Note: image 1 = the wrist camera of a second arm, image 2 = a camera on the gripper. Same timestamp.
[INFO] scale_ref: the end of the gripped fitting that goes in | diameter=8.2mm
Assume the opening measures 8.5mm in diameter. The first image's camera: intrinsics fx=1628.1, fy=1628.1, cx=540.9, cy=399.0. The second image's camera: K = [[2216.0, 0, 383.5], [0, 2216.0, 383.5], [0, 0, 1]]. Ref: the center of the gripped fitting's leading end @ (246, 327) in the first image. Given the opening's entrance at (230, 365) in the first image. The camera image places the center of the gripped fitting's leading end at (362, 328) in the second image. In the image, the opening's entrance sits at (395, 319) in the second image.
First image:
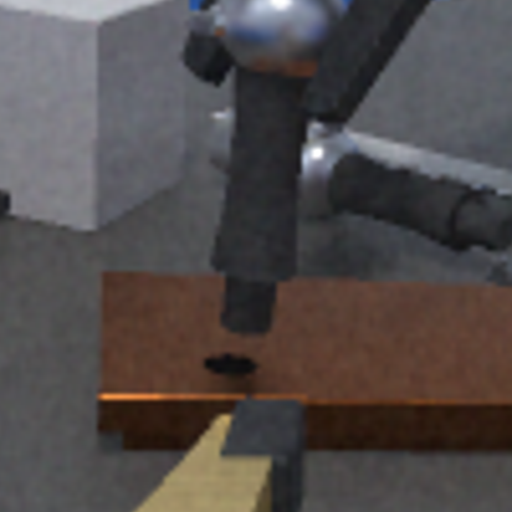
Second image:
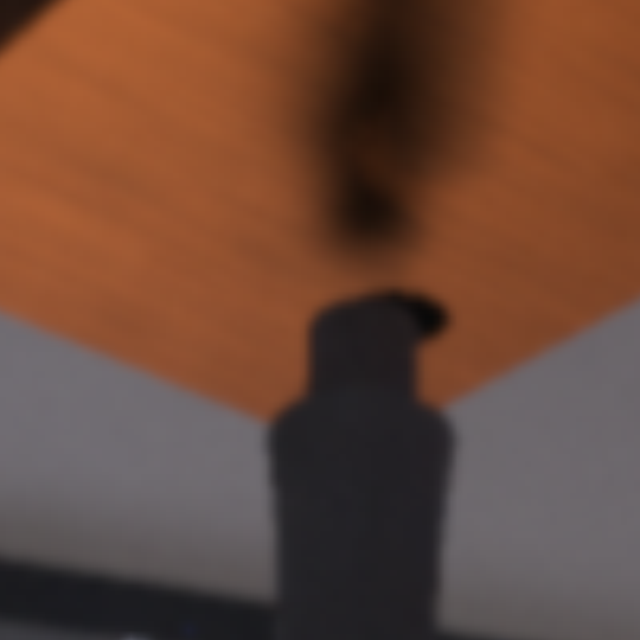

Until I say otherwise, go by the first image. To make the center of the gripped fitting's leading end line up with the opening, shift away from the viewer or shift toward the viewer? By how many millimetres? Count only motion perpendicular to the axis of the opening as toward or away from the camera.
5.6 mm toward

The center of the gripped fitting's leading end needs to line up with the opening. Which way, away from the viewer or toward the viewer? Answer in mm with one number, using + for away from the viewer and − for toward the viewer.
-5.6
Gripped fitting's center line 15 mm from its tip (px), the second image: (359, 502)

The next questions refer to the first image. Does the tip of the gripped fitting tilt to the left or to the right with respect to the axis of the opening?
Left

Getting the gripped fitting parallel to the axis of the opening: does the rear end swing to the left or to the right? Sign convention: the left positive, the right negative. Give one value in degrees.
+3
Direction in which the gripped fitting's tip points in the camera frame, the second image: [0.01, -0.82, 0.57]
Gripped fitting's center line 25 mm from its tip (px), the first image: (264, 175)

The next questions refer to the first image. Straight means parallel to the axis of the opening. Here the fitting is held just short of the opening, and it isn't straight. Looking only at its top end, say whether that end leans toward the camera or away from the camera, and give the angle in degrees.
Away from the camera, 3°
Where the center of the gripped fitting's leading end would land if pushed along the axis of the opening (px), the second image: (364, 279)
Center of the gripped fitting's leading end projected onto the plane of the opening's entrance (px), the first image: (244, 351)
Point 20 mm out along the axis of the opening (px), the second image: (392, 553)
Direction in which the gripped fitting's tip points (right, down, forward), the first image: [-0.18, 0.92, 0.35]
